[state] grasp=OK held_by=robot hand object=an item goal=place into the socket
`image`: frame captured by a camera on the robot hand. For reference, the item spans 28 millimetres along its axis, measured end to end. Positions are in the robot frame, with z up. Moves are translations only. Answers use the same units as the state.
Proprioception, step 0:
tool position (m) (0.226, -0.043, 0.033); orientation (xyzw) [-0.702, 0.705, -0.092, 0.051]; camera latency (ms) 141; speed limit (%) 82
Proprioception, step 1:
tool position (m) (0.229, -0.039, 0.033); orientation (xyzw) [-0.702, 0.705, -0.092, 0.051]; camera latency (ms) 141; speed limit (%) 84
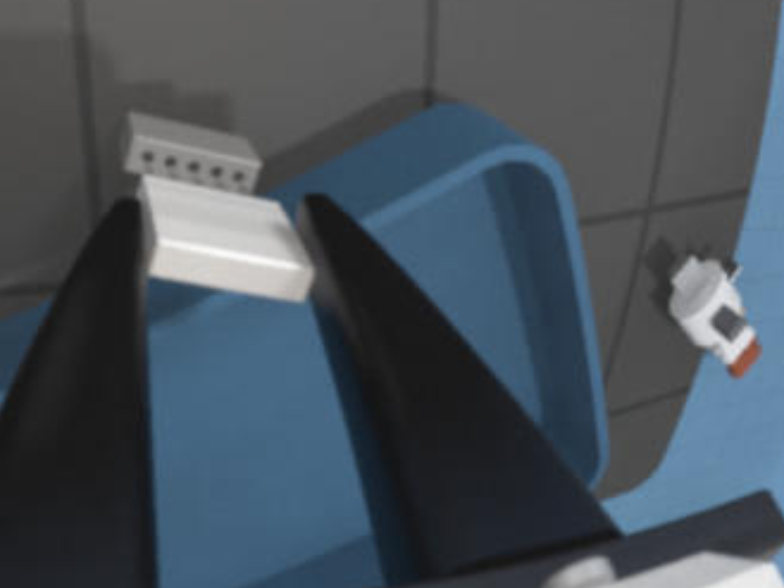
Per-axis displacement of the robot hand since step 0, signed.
(0.003, 0.004, 0.000)
